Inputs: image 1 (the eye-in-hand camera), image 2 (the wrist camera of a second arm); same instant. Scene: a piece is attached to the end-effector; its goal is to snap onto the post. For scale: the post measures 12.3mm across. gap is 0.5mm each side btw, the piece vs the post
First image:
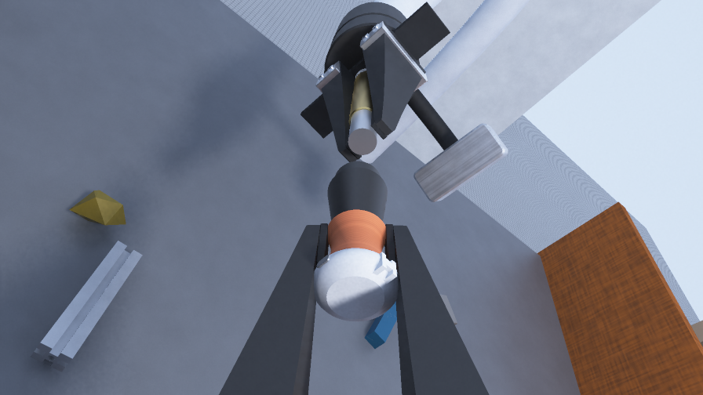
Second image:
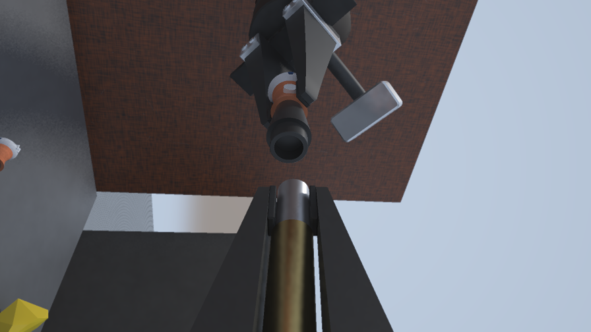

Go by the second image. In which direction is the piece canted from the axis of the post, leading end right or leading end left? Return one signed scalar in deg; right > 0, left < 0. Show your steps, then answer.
Leading end at (288, 147)
50 mm back along its center line: (289, 98)
If it were straight, that would be at (291, 103)
The difference has a component of 2.0 px left
At about 1.8 px/mm, that's 2.0 / 1.8 = 1.1 mm
Its rear end leans asin(1.1 / 50) = 1° that way, so its leading end points right
=> 1

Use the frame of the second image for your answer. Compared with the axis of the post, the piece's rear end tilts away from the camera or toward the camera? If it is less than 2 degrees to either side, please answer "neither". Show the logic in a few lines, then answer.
Leading end at (288, 147)
50 mm back along its center line: (289, 98)
If it were straight, that would be at (291, 103)
The difference has a component of 5.1 px toward the camera
At about 1.67 px/mm, that's 5.1 / 1.67 = 3.1 mm
Its rear end leans asin(3.1 / 50) = 4° that way, so its leading end points away from the camera
=> toward

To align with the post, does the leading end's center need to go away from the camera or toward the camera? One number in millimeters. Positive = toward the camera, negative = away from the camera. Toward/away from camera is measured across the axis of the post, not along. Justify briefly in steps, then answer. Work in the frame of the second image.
The second image: leading end at (288, 147), post at (293, 191)
The first image: leading end at (357, 181), post at (362, 141)
Let g be the gap along the axis, d the offset away from the second image's camera, and s the offset to the right in the second image
s ≈ -2.7 mm
In the second image it looks 20.0 mm out along the axis: 0.59 g - 0.81 d - 0.01 s = 20.0
In the first image it looks -0.7 mm across the axis (right is positive): -0.73 d + 0.68 s = -0.7
Solving: g = 31.7 mm, d = -1.6 mm
=> -1.6
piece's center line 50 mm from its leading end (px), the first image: (356, 269)
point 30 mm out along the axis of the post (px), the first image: (360, 172)
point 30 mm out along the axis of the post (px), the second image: (294, 153)
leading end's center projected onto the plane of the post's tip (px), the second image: (286, 188)
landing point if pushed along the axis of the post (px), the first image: (360, 148)

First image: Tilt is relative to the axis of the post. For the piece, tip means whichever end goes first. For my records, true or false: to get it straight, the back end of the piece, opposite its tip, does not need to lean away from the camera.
True

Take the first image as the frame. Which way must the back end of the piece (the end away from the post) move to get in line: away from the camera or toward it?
Toward it
